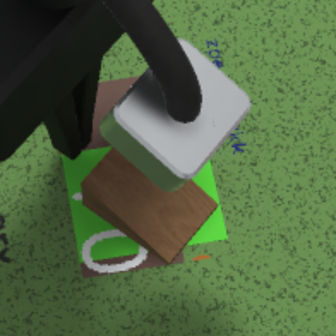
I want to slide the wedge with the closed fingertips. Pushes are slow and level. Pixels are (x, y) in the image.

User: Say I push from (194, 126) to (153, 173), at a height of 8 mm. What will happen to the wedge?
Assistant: It slides along with almost no turn.
